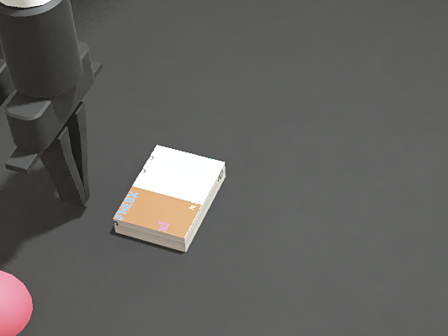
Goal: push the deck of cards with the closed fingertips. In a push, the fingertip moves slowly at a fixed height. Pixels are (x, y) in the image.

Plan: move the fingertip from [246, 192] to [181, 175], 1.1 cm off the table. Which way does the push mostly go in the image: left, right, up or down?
left

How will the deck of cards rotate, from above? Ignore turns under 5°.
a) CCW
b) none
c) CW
a
